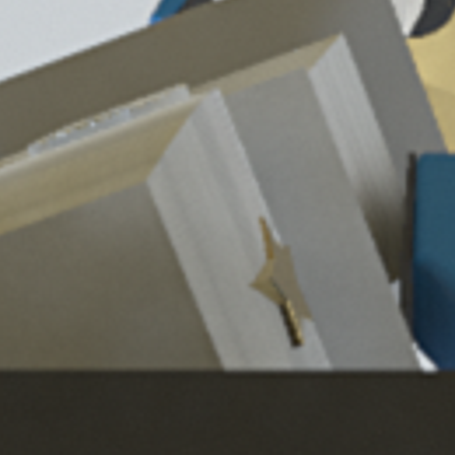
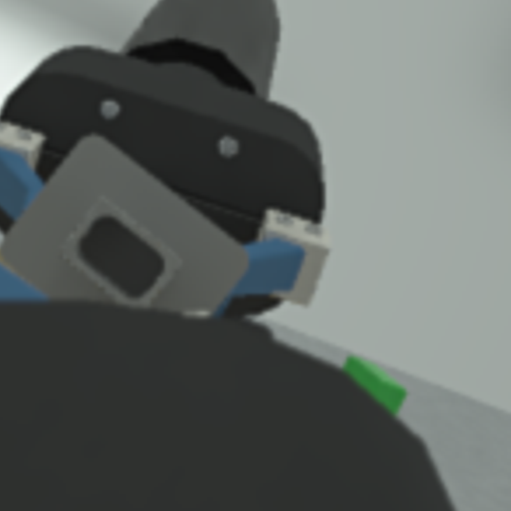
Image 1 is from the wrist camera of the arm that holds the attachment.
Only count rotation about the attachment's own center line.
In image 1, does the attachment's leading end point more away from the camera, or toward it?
away
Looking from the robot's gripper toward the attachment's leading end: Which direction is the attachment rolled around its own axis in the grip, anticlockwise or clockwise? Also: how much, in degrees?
anticlockwise, 20°
